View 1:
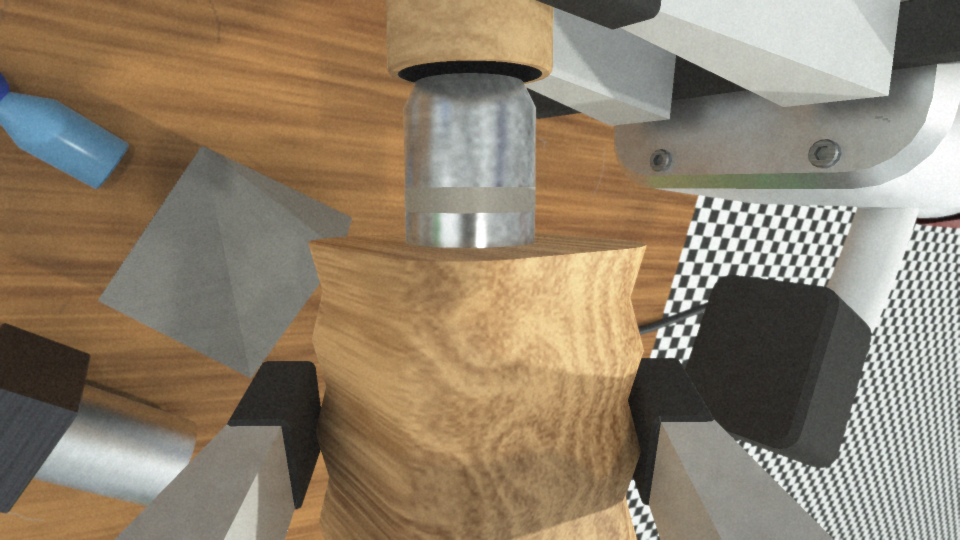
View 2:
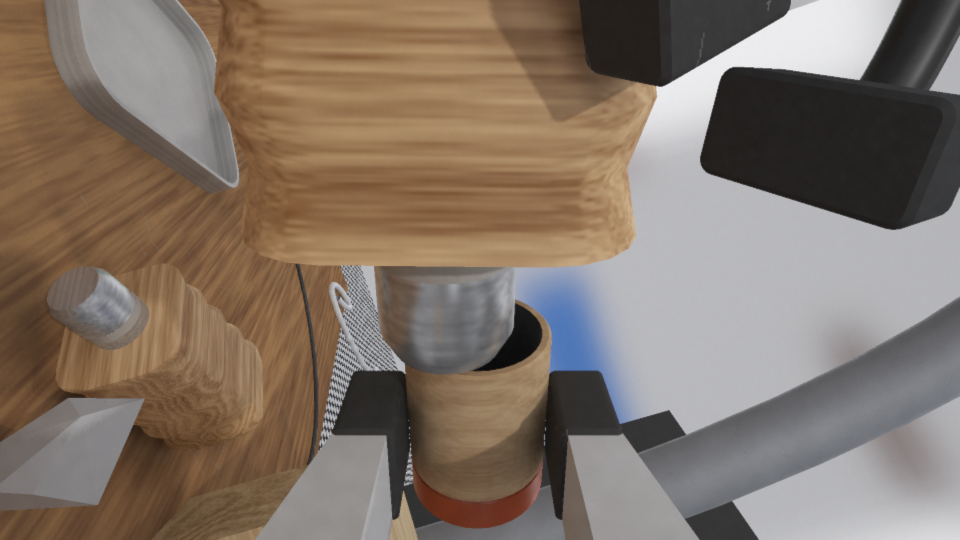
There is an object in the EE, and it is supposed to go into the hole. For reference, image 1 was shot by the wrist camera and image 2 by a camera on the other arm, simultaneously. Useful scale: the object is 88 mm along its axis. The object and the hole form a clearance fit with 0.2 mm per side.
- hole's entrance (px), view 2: (477,329)
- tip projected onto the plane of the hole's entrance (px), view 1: (469,82)
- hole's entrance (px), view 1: (470,75)
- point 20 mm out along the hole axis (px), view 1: (471,226)
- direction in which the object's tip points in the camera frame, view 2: [-0.01, 0.89, 0.46]
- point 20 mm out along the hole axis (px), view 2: (477,202)
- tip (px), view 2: (447,340)
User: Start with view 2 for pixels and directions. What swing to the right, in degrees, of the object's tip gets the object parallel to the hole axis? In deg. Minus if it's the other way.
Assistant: 1
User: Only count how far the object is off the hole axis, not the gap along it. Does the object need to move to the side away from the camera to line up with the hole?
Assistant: Yes
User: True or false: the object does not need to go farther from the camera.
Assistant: False
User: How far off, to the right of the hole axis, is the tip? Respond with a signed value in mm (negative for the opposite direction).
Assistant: -4
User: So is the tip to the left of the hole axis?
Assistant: yes
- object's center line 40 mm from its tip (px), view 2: (442,41)
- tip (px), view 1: (469,84)
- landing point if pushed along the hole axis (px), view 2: (447,341)
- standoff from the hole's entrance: 0 mm
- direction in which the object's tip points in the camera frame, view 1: [-0.01, -0.99, -0.11]
